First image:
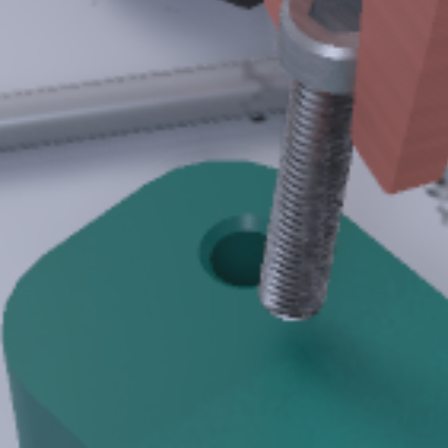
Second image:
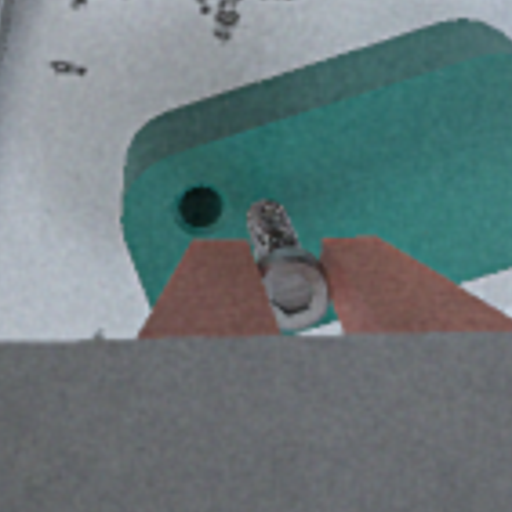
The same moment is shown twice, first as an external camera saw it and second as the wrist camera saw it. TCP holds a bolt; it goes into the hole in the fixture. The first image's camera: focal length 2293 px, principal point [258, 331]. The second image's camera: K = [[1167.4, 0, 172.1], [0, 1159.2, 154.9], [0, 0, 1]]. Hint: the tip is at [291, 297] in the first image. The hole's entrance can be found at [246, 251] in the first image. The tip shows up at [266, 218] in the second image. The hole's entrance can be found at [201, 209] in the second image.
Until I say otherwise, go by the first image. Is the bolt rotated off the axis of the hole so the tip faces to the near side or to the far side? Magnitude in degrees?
3.2° to the near side
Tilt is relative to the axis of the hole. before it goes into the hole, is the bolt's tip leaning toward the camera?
yes
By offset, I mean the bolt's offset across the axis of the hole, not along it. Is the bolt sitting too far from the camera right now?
No
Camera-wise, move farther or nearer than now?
Farther
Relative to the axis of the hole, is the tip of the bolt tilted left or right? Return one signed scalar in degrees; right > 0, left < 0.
-6.3
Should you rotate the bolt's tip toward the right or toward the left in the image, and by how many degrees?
Toward the right, 6.3°
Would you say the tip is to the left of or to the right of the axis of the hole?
right
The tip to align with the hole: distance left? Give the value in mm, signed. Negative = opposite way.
4.0
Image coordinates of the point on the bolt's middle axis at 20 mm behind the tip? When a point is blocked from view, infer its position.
[318, 139]
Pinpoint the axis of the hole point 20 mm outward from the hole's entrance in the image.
[243, 105]
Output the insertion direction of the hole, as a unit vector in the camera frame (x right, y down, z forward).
[0.01, 0.59, 0.80]
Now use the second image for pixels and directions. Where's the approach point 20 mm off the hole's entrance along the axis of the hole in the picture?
[207, 266]
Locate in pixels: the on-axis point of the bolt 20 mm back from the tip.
[280, 259]
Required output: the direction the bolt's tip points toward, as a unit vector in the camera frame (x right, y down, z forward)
[-0.01, -0.21, 0.98]
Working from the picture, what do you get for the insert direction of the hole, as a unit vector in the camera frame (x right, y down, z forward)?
[-0.02, -0.33, 0.94]
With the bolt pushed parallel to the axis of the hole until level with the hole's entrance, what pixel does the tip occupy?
[264, 207]
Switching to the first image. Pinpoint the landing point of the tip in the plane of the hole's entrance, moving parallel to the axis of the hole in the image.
[291, 325]
